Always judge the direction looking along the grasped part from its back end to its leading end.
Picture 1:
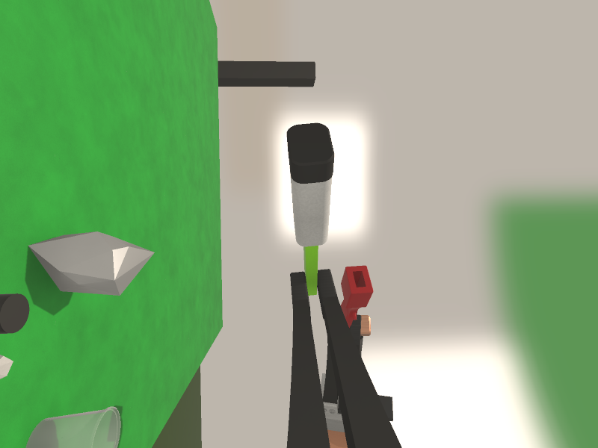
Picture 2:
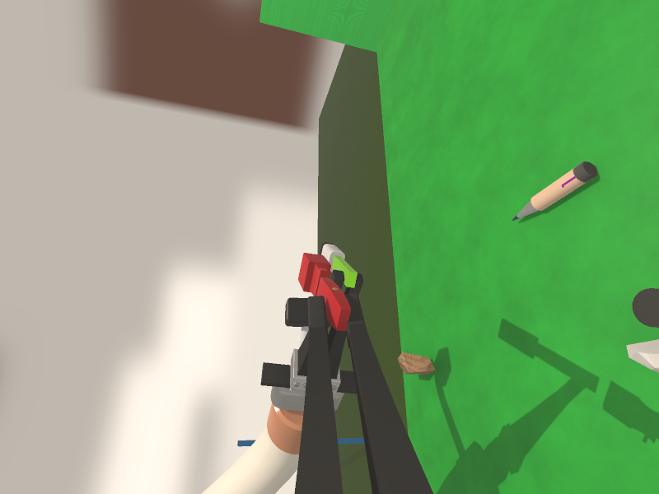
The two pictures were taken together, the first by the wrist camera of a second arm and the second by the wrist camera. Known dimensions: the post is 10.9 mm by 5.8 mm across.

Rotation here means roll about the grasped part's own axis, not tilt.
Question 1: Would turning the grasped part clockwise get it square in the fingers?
No
